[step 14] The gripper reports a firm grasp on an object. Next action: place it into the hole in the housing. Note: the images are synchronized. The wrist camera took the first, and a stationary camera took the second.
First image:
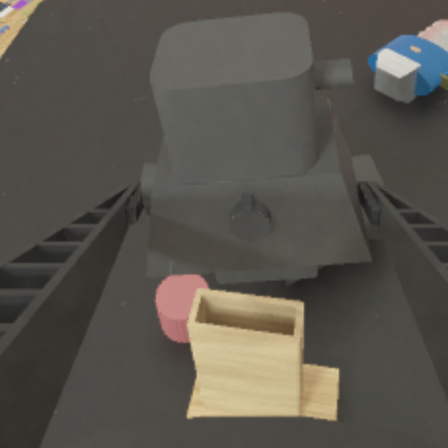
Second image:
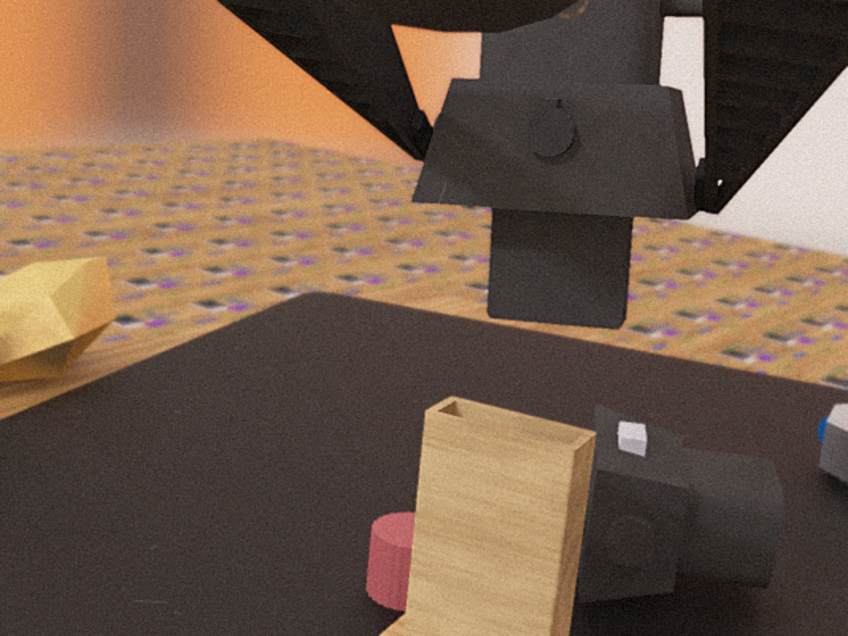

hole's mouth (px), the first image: (246, 314)
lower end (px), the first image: (267, 271)
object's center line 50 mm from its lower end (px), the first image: (247, 145)
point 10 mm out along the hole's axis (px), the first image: (244, 297)
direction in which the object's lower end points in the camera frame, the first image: [0.12, 0.83, 0.54]
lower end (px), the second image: (555, 322)
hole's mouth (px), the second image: (510, 421)
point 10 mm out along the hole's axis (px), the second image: (515, 380)
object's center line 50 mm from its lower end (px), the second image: (570, 95)
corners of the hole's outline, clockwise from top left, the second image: (436, 411), (455, 400), (585, 432), (569, 445)
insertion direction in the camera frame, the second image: [-0.09, 0.96, 0.26]
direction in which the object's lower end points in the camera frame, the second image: [-0.04, 0.99, 0.16]
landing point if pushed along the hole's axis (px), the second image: (542, 429)
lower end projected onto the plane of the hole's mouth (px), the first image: (269, 316)

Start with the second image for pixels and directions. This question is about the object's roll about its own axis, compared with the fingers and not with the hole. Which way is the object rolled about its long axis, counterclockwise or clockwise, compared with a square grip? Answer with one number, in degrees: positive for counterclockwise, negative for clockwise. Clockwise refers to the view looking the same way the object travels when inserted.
0

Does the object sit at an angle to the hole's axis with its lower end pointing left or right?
right

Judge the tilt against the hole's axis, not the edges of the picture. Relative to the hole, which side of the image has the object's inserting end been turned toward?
Right

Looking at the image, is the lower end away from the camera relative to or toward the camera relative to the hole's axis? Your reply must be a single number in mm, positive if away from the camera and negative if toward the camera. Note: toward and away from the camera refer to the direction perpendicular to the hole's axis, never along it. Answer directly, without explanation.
-2.4

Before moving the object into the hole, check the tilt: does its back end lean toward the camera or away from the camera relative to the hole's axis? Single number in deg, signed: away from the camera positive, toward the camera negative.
5

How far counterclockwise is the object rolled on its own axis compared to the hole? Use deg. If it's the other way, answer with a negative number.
10

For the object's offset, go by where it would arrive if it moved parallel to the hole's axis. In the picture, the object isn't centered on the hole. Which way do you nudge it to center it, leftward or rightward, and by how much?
Leftward, 7.5 mm

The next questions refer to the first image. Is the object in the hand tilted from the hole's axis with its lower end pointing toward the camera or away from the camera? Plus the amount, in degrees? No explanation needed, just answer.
toward, 5 deg
